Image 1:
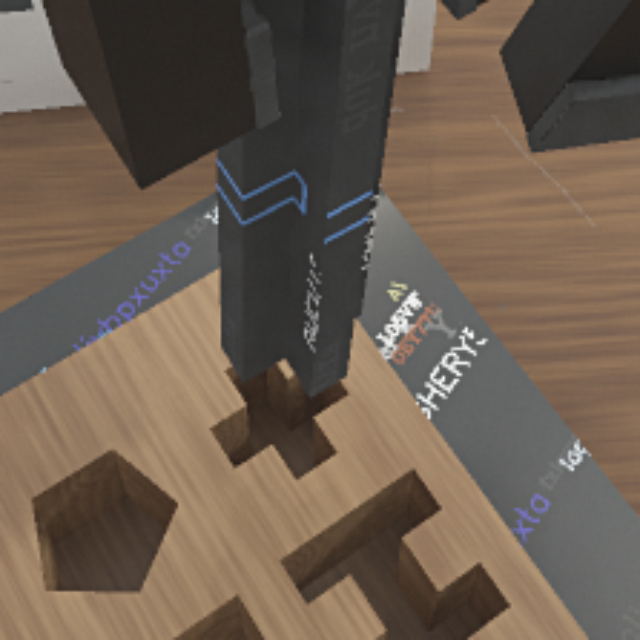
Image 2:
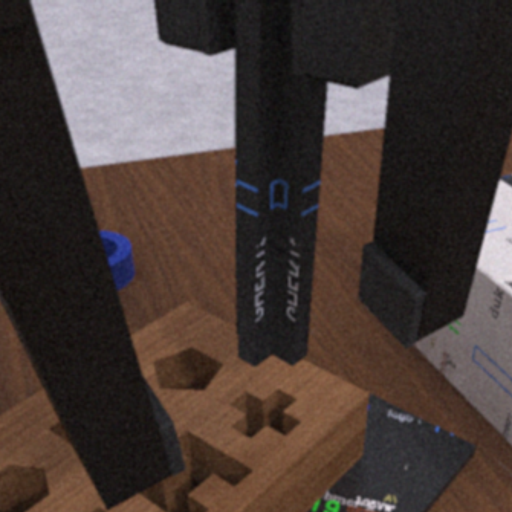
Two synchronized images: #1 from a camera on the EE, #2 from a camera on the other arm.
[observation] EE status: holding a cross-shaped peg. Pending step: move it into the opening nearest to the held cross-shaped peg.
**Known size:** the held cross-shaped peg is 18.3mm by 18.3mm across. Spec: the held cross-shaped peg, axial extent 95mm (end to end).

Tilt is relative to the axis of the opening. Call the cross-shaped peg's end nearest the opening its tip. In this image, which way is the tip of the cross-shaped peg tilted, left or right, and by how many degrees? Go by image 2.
Left, 2 degrees

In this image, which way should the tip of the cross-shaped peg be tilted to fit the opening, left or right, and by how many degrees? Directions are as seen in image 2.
Right, 2 degrees

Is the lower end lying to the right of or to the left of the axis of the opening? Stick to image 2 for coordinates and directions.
Right

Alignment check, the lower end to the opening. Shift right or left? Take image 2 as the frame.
Left

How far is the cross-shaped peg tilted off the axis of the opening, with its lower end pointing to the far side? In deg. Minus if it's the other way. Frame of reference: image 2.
2

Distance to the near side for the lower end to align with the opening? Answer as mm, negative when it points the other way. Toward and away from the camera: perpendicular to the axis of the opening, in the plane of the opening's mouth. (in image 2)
-1.6

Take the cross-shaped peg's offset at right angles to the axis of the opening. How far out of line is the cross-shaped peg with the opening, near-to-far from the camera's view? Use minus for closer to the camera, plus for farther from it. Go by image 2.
-1.6 mm
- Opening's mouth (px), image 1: (280, 411)
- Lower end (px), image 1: (292, 331)
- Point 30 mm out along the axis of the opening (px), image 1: (275, 322)
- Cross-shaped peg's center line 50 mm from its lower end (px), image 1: (305, 119)
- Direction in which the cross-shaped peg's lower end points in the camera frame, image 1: [-0.08, 0.63, 0.77]
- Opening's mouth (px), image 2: (264, 412)
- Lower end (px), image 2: (271, 344)
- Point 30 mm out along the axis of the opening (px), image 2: (263, 321)
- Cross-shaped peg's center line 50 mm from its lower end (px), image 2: (277, 152)
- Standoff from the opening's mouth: 24.3 mm
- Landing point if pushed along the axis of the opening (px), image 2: (271, 416)
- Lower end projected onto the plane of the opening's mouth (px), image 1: (294, 401)
